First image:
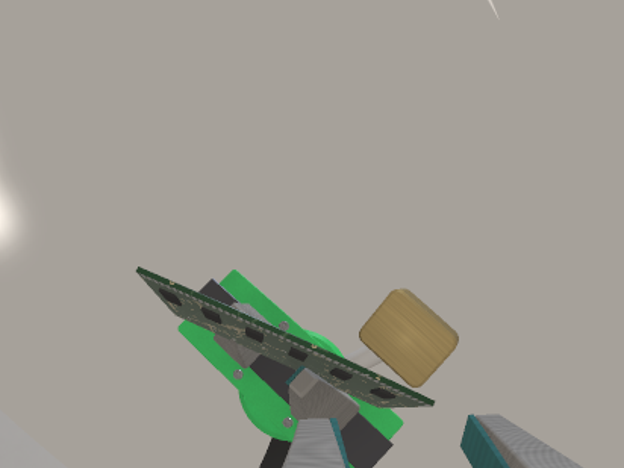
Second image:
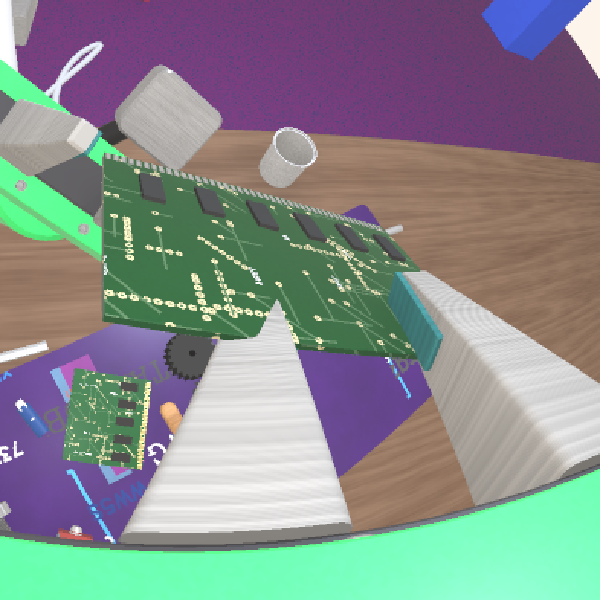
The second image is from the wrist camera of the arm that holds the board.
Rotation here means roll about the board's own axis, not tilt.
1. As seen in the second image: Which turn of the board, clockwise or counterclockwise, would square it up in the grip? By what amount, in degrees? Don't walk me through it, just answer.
20° counterclockwise
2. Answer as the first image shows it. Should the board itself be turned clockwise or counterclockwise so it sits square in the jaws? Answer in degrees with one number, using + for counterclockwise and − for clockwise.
-20
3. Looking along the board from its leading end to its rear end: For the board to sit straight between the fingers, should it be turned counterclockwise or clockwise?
clockwise
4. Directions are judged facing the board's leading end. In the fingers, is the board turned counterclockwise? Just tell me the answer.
yes
